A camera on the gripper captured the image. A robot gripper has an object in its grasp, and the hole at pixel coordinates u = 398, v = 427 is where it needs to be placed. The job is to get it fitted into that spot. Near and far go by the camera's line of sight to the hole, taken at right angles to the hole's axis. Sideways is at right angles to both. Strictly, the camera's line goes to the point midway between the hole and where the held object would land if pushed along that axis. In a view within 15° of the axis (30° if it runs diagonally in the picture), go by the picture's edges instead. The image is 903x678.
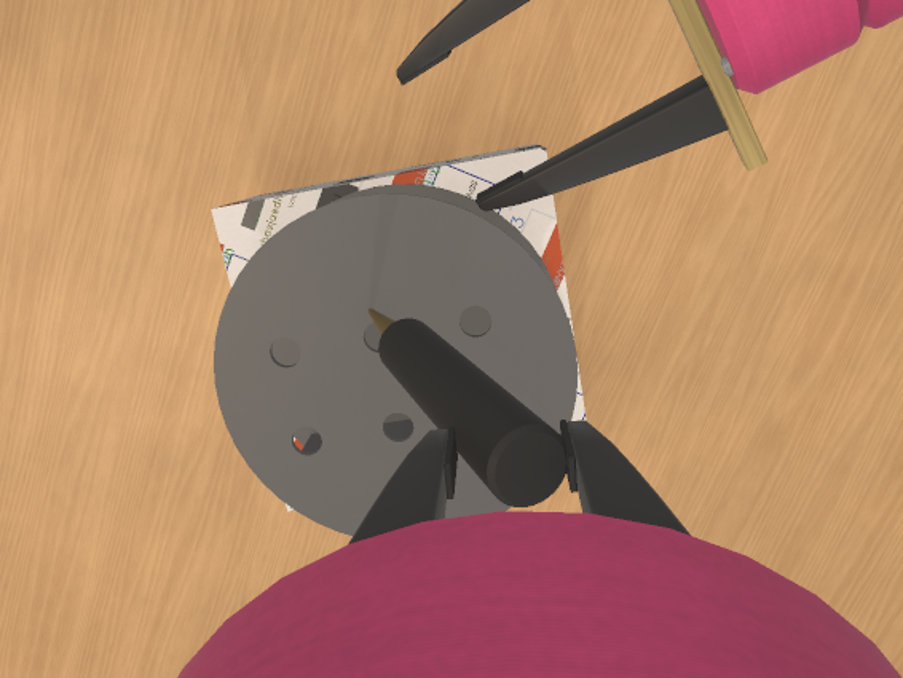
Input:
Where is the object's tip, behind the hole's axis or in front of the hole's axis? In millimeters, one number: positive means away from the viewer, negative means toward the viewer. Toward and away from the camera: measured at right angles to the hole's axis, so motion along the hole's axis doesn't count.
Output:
-31.1
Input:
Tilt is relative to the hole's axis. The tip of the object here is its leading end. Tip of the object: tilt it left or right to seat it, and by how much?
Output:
Right by 20°
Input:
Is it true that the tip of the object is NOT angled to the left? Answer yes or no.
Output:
no
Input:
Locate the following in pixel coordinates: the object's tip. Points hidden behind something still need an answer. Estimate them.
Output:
(370, 311)
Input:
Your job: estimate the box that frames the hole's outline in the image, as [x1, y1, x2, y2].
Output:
[382, 412, 413, 441]
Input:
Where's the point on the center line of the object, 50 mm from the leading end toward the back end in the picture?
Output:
(418, 357)
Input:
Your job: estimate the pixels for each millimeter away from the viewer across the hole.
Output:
3.0
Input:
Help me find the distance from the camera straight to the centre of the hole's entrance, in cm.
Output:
23.9 cm
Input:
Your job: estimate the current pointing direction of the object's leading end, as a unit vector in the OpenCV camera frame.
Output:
[-0.32, -0.24, 0.92]
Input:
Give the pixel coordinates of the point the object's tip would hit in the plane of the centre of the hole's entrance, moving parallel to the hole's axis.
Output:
(371, 310)
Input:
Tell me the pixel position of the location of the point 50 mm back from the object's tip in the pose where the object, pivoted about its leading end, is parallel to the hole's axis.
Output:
(338, 360)
